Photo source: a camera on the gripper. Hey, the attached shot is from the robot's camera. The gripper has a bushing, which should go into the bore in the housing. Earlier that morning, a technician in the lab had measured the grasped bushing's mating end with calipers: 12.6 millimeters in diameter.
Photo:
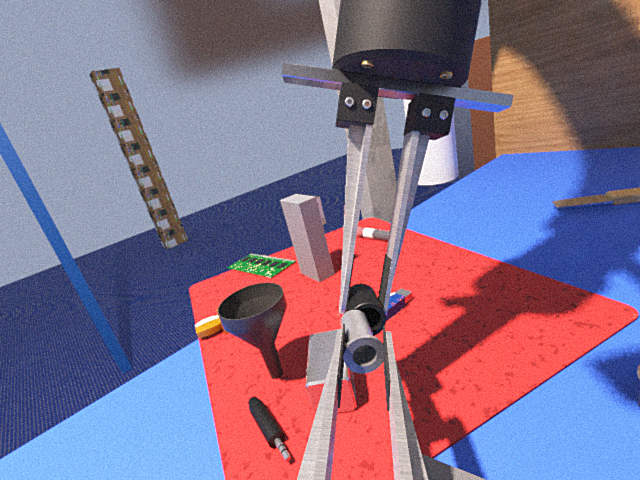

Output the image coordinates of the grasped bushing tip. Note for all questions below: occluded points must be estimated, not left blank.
[353, 321]
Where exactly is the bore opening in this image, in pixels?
[368, 320]
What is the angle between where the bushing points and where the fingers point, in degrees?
12
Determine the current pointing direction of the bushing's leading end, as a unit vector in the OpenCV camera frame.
[-0.08, -0.31, 0.95]
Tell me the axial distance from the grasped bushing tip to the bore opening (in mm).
3
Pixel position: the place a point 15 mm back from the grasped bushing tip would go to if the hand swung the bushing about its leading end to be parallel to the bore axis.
[357, 337]
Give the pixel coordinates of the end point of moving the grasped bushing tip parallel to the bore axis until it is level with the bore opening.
[353, 319]
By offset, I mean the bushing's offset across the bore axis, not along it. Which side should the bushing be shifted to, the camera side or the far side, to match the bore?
The far side, 3 mm.
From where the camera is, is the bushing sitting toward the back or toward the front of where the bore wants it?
front
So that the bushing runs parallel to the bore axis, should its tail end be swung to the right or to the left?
Left
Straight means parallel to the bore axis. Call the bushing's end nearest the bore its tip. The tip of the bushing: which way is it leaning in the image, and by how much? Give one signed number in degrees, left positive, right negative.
2°
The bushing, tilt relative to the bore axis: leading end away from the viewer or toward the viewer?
Toward
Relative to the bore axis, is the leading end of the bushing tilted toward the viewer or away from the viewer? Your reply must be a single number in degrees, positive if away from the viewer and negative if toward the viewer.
-7
